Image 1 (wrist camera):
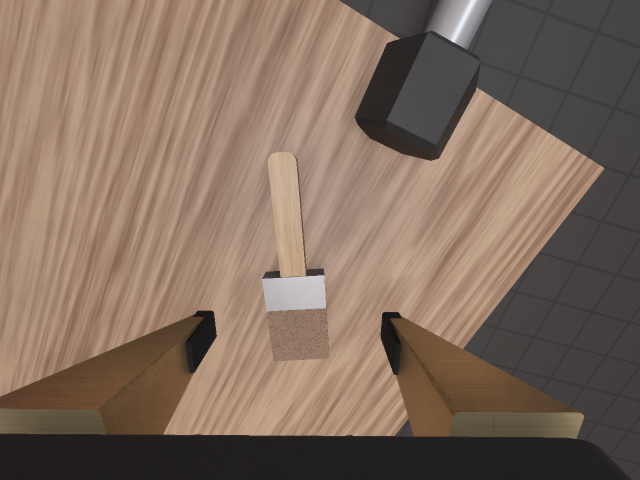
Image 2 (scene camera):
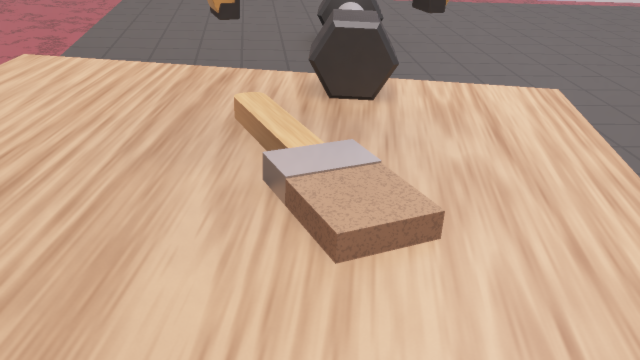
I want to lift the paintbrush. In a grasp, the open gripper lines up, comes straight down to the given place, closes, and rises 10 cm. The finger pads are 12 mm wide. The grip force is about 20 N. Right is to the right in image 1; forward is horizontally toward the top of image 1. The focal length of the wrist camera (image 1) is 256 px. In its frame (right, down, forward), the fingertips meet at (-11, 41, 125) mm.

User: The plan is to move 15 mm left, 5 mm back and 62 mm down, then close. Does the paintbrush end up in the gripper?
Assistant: Yes.

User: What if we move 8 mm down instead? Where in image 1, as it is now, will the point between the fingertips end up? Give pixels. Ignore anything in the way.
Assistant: (299, 315)

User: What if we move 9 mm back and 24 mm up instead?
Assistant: (294, 376)

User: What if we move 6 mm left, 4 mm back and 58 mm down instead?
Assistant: (297, 281)
